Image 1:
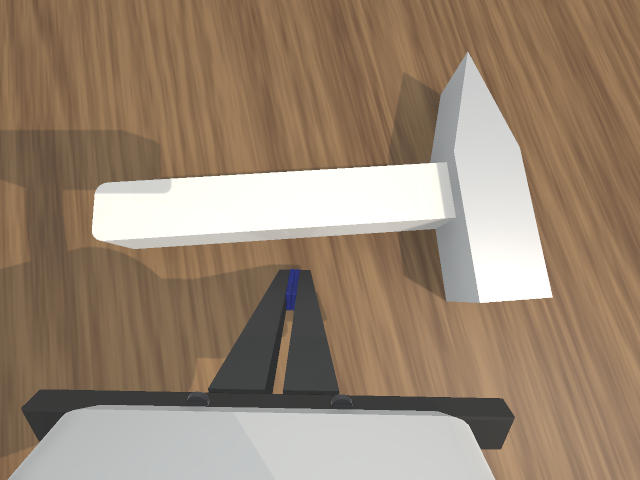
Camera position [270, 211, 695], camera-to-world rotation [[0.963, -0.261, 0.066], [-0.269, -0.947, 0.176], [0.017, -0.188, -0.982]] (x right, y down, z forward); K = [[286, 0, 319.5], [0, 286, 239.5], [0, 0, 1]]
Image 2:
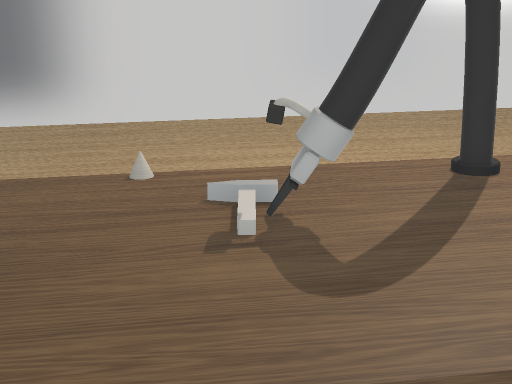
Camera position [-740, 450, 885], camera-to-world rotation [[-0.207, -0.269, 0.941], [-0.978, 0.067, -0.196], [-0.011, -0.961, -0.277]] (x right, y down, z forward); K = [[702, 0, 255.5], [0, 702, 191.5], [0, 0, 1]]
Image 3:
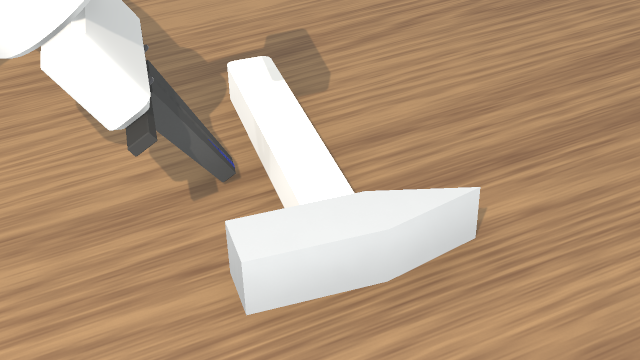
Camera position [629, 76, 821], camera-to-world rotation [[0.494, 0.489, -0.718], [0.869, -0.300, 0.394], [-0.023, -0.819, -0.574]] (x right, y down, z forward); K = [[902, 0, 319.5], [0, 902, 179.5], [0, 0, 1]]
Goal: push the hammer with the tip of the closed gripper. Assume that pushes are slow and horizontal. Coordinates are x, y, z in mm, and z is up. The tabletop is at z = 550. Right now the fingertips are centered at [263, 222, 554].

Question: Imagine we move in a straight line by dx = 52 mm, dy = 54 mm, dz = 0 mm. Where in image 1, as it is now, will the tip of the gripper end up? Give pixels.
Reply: [363, 152]

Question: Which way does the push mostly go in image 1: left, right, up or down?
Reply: up

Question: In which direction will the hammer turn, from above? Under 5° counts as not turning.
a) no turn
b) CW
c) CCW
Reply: b
